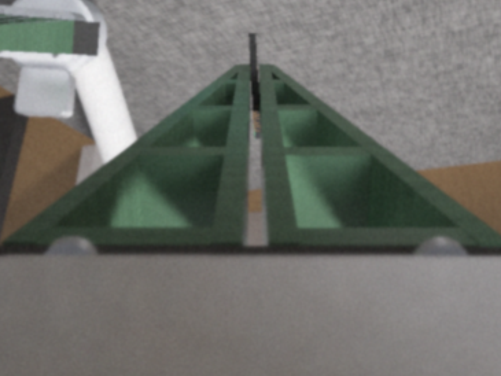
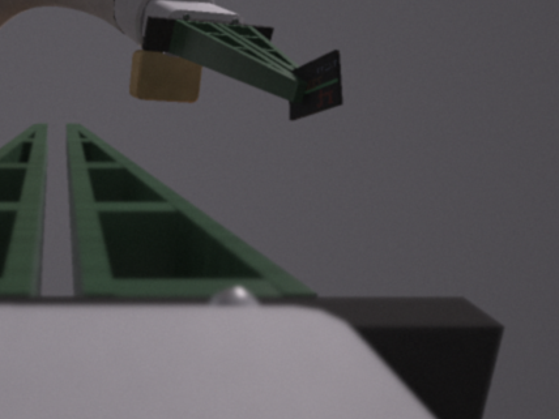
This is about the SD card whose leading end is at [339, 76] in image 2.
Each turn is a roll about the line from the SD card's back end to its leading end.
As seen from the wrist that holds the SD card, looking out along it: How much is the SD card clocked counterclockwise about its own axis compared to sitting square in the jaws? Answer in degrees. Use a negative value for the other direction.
3
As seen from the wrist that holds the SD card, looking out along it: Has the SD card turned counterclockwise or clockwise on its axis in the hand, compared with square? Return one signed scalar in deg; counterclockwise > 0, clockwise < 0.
3
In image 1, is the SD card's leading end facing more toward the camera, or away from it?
Away
